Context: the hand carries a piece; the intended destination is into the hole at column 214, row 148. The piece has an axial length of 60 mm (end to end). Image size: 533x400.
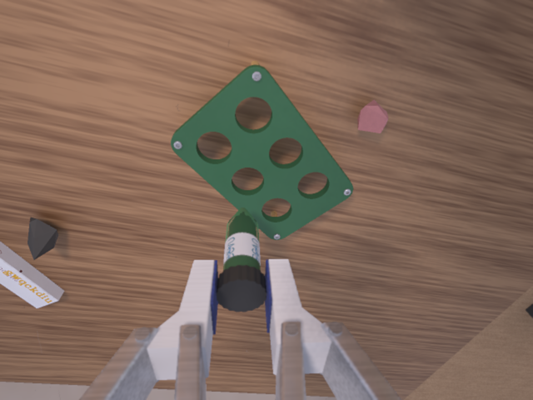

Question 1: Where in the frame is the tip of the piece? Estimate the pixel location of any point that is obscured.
(242, 210)

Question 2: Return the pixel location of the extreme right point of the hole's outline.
(231, 150)

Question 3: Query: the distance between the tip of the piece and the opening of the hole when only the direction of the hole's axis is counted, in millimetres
19

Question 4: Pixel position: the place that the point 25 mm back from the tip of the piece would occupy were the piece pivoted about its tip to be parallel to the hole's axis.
(242, 239)

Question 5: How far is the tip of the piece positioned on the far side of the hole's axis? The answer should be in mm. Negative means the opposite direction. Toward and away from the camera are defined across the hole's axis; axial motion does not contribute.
+28

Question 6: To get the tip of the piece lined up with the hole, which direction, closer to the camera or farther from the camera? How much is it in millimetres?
28 mm closer
